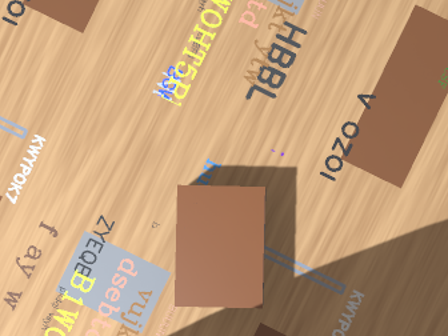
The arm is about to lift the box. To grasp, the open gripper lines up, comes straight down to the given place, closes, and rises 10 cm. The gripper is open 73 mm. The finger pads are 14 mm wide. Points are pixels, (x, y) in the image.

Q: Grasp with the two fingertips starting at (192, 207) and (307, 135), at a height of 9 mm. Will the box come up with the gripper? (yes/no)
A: no
